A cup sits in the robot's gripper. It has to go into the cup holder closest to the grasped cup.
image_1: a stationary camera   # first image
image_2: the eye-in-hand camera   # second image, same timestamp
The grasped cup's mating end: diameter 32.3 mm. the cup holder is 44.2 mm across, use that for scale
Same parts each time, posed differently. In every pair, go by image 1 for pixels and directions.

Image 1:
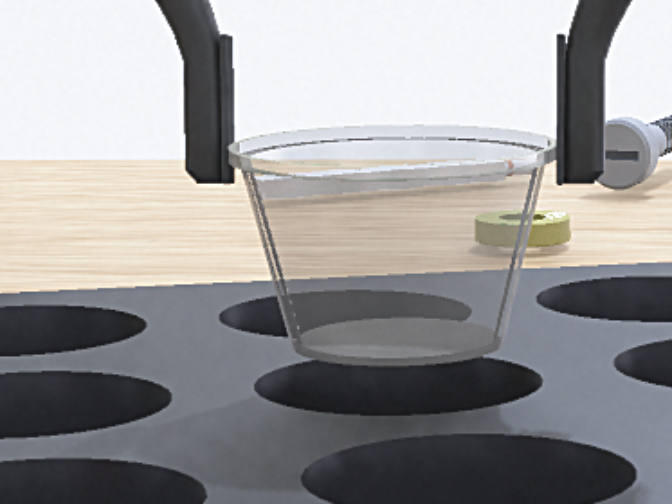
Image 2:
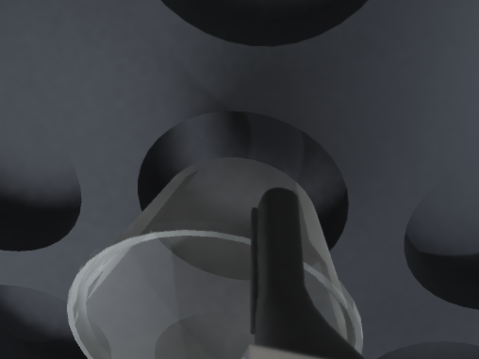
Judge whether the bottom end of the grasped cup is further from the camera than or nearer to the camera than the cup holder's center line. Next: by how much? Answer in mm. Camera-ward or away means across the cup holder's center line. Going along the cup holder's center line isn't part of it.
0 mm
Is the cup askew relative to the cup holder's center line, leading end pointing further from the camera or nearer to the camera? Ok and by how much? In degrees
0.0°
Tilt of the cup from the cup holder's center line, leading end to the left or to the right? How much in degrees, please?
0.0°
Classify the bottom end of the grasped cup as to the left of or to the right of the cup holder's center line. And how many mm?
0 mm
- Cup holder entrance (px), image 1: [398, 382]

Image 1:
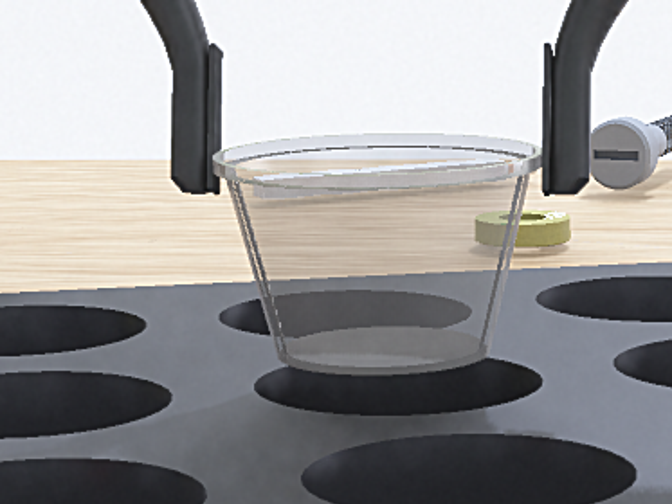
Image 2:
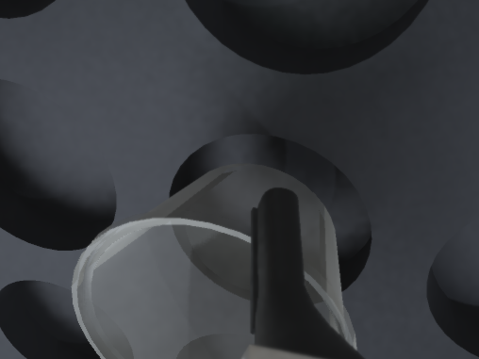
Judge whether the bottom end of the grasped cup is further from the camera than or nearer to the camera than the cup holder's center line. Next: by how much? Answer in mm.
1 mm nearer
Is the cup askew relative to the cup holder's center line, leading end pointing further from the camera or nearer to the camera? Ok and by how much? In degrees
0.2° nearer
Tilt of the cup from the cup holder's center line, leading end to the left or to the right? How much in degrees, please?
0.2° right
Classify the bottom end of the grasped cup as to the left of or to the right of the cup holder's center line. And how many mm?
2 mm left
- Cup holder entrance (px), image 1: [398, 382]
